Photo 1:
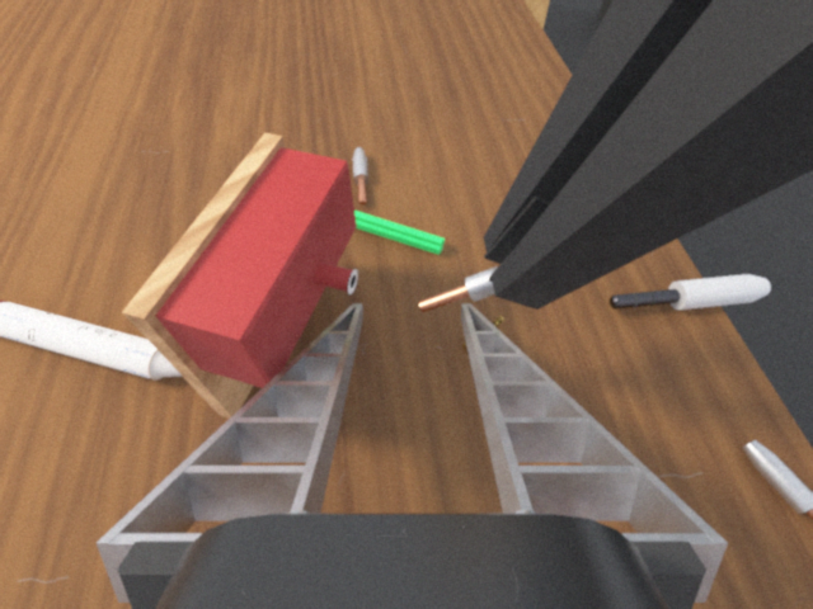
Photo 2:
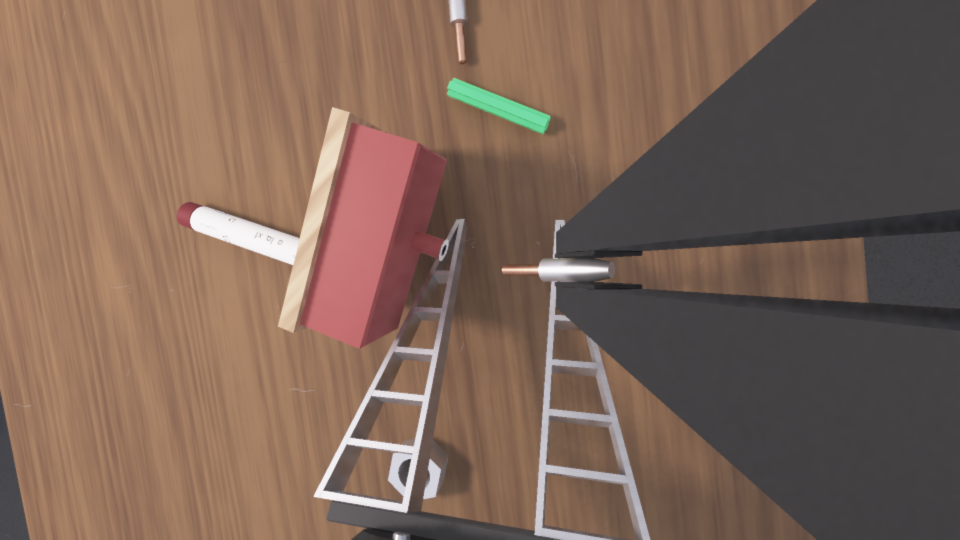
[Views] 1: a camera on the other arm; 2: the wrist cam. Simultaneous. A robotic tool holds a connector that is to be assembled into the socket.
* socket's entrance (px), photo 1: (352, 281)
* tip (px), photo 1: (420, 307)
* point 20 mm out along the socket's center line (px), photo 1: (410, 295)
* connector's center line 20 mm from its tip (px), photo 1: (476, 287)
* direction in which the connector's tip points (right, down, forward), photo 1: [-0.88, 0.32, 0.35]
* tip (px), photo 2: (504, 269)
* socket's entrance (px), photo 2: (443, 250)
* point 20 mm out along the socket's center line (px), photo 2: (493, 267)
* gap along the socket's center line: 23.6 mm
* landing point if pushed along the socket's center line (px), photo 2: (447, 250)
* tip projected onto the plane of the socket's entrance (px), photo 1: (354, 290)
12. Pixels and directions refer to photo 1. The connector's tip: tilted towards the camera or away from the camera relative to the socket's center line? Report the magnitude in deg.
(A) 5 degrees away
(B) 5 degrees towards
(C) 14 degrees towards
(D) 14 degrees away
D
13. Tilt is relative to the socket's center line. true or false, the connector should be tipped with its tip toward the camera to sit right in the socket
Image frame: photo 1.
true
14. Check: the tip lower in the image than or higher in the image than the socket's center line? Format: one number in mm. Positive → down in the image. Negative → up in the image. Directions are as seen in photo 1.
2.9
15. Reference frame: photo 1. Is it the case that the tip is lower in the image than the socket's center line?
yes
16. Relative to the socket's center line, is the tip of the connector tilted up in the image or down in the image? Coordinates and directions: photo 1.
down
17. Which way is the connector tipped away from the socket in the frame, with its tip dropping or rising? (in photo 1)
dropping
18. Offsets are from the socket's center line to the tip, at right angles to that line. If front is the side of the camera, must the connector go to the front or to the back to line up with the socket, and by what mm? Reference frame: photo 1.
To the front, 3.8 mm.
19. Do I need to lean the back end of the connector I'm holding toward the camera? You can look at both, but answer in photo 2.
No.
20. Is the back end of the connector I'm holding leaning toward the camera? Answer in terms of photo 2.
Yes.
